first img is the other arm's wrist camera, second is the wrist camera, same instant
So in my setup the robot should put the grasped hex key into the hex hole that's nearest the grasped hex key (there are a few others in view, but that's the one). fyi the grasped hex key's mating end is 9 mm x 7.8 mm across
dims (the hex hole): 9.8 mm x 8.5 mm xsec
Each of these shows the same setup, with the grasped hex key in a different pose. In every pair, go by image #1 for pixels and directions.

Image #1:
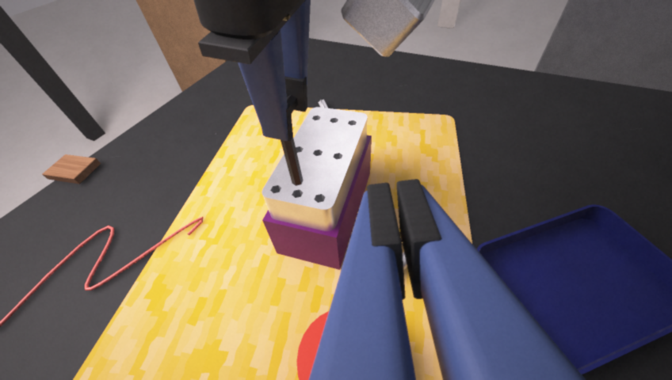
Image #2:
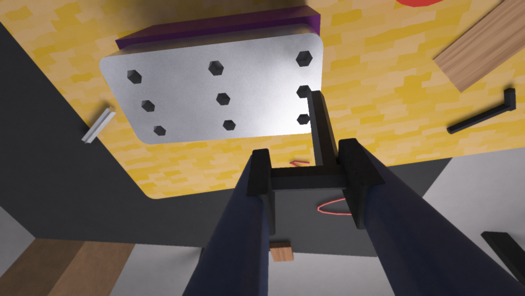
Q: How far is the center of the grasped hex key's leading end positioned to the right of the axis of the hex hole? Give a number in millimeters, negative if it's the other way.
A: +2.4
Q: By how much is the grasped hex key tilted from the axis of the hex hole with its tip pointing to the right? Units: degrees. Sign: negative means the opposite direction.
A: +0.6
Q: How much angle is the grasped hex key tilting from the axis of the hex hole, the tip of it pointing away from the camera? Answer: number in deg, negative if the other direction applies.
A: -5.0
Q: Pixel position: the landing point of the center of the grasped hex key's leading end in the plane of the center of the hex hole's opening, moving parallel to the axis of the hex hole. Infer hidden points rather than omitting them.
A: x=301, y=198

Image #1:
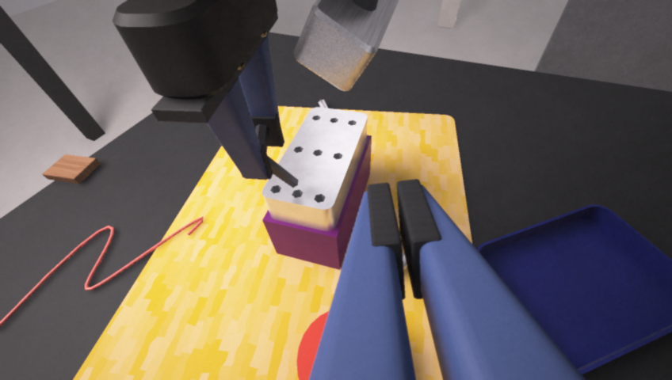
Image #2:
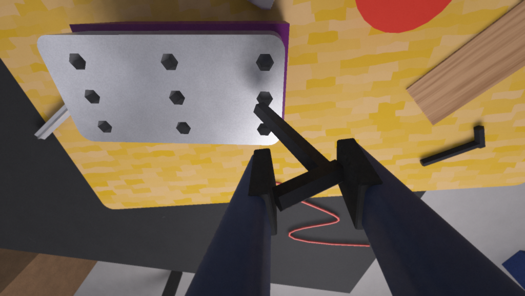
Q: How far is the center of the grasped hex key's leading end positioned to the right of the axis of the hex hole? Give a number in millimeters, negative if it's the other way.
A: -0.6
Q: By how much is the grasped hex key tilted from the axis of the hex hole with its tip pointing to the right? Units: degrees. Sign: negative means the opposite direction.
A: +17.3
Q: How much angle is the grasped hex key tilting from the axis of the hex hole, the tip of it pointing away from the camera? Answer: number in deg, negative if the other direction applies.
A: +21.0
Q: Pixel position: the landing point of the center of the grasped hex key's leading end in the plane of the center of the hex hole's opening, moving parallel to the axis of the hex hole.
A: x=296, y=191
